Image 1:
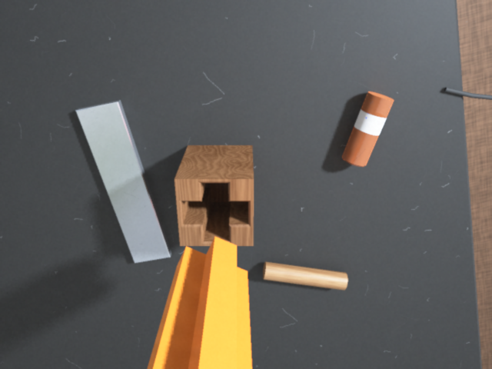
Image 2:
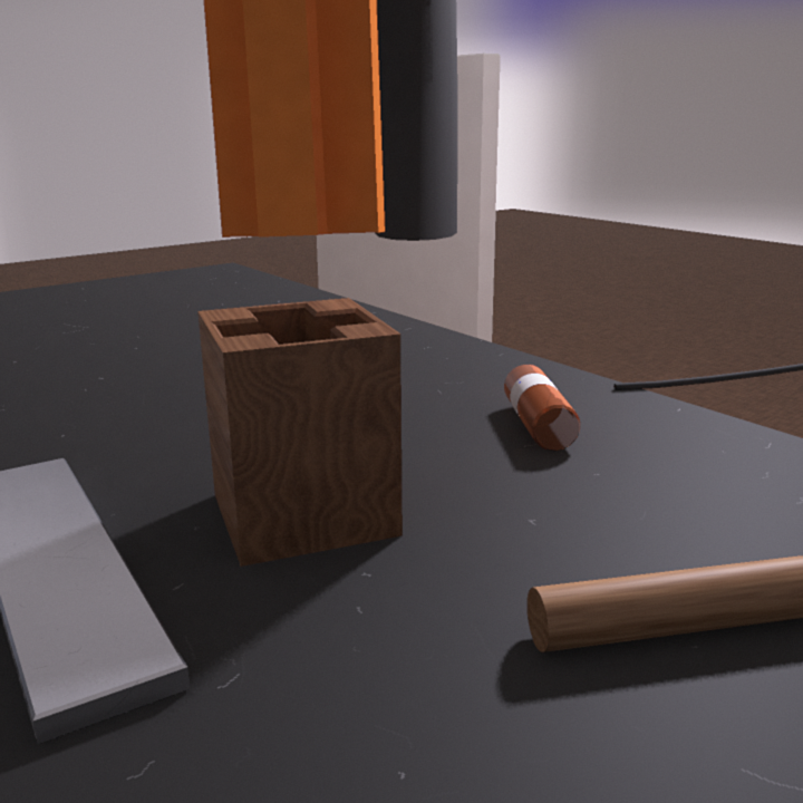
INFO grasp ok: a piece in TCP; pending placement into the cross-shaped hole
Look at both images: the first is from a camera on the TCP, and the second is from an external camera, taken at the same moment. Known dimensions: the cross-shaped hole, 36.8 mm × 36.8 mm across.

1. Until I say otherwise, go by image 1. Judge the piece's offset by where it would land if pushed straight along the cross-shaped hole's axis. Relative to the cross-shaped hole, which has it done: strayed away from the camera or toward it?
away
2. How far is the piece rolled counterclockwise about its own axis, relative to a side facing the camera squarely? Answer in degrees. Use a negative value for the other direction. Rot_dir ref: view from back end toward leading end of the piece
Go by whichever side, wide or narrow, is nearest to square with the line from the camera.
-18
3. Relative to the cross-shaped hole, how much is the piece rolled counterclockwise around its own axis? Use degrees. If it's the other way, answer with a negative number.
-25
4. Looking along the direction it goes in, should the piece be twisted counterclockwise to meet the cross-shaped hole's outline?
Yes.
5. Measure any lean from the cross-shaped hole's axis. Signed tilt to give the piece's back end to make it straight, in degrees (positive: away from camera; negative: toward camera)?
+8°
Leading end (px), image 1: [212, 268]
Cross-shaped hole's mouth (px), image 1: [215, 213]
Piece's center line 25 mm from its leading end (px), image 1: [209, 296]
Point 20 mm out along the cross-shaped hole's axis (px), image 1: [212, 233]
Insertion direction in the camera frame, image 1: [0.00, -0.42, 0.91]
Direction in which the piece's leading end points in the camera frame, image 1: [-0.02, -0.30, 0.95]
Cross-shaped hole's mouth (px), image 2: [293, 321]
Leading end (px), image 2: [305, 234]
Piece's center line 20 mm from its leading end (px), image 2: [299, 140]
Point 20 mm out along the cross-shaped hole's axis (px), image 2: [289, 241]
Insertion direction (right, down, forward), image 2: [0.01, 0.94, 0.34]
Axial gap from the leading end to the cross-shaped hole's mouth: 2.4 cm
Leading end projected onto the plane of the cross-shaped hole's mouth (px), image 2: [310, 340]
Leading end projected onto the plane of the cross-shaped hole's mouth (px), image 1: [215, 242]
